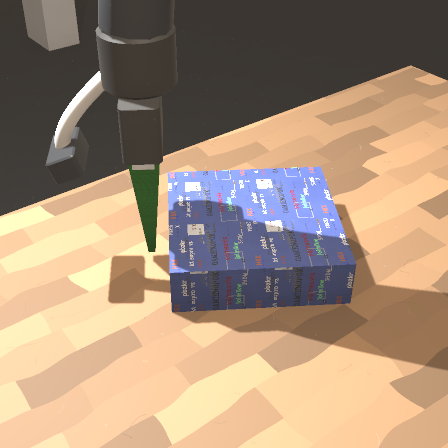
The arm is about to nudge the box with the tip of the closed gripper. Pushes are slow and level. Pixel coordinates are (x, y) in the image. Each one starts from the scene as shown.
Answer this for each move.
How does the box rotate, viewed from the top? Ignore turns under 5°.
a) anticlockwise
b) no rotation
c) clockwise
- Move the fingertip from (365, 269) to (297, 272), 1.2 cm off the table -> c
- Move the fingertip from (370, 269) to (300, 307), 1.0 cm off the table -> c
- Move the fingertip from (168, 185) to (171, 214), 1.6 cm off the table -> a
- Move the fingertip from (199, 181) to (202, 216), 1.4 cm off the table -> a
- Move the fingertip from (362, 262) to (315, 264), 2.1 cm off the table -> c
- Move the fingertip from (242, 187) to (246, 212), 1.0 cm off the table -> b
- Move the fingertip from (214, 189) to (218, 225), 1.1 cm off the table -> a
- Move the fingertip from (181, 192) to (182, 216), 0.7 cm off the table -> a
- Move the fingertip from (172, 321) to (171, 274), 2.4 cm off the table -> c
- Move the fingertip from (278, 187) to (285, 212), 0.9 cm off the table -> c
